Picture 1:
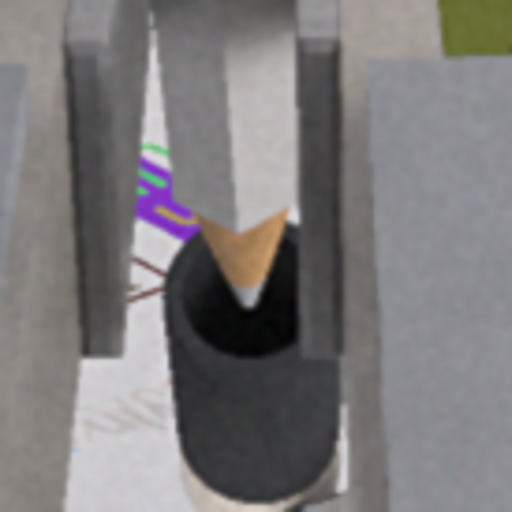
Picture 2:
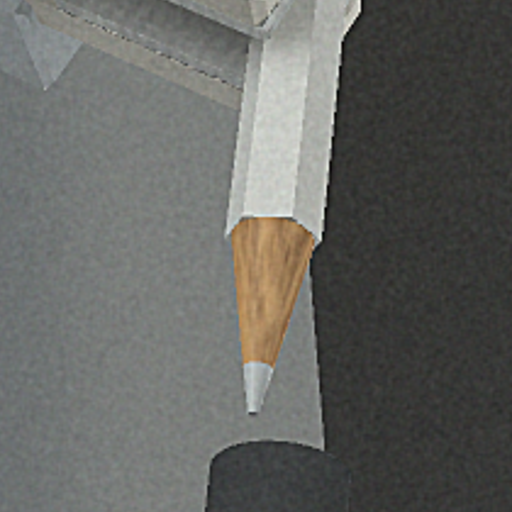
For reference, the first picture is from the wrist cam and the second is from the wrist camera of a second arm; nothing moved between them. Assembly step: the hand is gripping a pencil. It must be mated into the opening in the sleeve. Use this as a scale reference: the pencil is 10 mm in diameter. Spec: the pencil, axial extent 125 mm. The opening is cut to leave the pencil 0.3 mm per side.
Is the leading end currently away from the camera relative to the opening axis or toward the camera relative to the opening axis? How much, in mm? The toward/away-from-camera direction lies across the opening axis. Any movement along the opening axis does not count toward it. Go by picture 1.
3.3 mm toward
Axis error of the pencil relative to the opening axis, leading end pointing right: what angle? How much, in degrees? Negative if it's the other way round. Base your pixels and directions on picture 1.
0
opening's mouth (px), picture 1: (251, 293)
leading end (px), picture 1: (248, 300)
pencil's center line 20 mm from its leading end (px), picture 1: (238, 162)
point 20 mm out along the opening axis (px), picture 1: (244, 163)
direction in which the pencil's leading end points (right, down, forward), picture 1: [0.03, 0.66, 0.75]
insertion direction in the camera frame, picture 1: [0.02, 0.65, 0.76]
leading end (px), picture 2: (253, 413)
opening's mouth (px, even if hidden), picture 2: (280, 467)
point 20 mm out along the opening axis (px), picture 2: (298, 284)
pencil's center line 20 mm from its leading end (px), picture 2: (273, 235)
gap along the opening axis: 5.7 mm
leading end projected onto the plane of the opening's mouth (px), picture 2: (247, 467)
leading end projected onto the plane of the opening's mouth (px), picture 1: (250, 334)
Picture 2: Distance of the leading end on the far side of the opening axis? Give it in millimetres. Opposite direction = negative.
+0.7
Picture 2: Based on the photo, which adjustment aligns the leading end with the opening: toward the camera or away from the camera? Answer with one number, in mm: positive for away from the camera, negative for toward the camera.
-0.7
